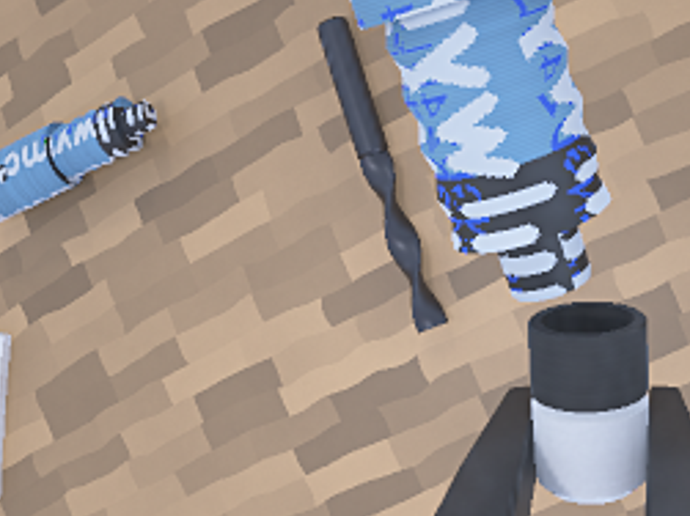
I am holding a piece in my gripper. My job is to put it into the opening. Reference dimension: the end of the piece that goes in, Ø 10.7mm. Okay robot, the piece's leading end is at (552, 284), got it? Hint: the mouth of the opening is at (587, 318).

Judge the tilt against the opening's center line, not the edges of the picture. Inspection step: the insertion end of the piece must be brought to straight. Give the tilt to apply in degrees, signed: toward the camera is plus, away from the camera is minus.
3°
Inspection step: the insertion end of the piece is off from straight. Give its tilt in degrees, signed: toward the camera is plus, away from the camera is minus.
-3°
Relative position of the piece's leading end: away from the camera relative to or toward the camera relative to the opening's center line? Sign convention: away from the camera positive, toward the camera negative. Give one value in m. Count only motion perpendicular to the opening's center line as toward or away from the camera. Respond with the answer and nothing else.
-0.0016
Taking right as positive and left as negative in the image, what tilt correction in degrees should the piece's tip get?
-15°
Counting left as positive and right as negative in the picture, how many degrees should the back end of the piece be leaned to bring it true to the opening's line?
-15°
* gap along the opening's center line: 0.0053 m
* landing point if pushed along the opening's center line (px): (553, 324)
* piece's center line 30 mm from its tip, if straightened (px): (544, 47)
